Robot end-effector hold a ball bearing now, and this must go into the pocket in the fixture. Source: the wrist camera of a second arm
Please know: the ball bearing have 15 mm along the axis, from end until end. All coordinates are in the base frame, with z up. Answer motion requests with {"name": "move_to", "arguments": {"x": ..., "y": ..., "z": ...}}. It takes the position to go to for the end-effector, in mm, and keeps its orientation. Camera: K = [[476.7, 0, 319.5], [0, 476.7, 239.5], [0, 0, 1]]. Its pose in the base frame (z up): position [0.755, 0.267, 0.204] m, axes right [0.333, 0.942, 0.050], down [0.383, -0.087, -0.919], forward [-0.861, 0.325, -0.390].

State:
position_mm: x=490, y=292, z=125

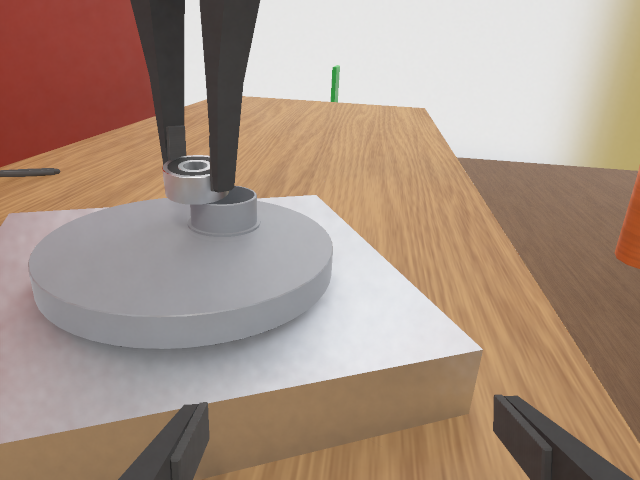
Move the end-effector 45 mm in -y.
{"name": "move_to", "arguments": {"x": 490, "y": 247, "z": 125}}
